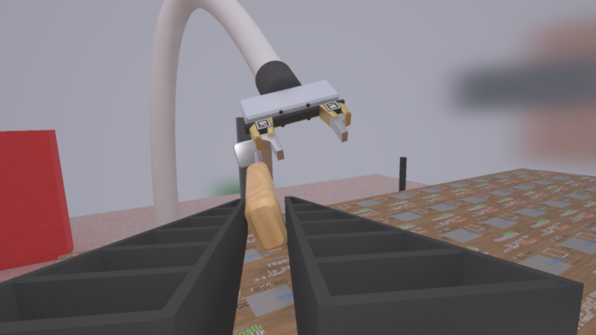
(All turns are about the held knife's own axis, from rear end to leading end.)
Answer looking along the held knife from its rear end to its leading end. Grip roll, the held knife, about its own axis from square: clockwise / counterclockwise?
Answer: counterclockwise

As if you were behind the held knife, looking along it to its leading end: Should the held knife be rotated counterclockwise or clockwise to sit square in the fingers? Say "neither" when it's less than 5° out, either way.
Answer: clockwise

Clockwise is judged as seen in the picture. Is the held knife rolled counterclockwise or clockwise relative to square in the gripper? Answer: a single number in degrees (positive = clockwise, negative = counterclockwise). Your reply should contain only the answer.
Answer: -18

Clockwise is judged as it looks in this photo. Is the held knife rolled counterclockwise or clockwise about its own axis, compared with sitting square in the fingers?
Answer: counterclockwise
